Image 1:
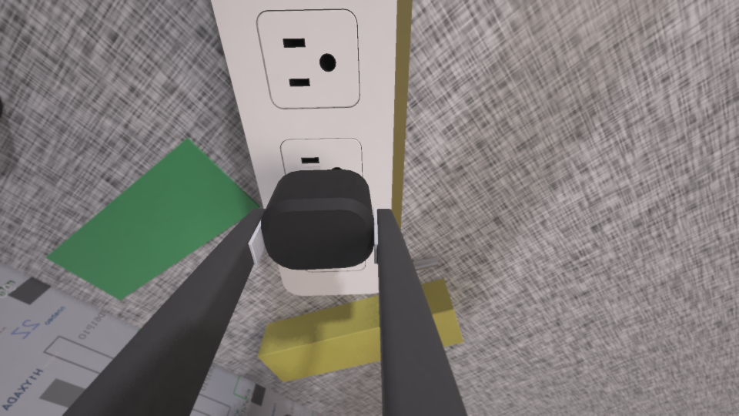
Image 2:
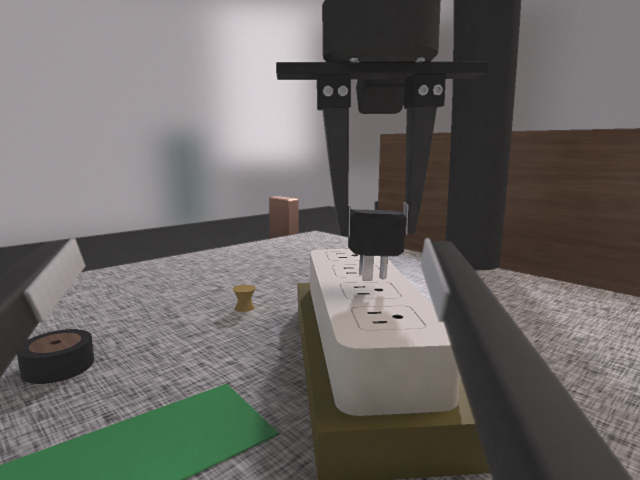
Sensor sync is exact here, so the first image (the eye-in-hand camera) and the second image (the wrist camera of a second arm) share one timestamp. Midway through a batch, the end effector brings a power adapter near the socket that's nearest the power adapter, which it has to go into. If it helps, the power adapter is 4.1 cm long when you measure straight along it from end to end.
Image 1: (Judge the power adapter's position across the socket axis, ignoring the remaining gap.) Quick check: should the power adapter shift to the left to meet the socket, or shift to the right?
It should shift to the left.

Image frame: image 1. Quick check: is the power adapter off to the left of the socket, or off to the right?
It's off to the right.

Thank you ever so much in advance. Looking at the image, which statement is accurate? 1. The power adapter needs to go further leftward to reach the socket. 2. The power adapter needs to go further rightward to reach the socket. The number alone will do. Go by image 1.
1

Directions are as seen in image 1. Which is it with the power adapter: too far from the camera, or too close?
Too close to the camera, 1 mm.

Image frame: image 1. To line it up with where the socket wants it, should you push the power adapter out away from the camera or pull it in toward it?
Push out

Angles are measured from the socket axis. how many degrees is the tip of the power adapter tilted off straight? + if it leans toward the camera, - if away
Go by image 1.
-2.6°

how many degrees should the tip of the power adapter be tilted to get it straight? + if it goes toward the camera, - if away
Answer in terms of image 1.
+2.6°

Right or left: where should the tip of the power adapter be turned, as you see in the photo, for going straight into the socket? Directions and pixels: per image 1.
right

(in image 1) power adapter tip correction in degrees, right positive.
1.8
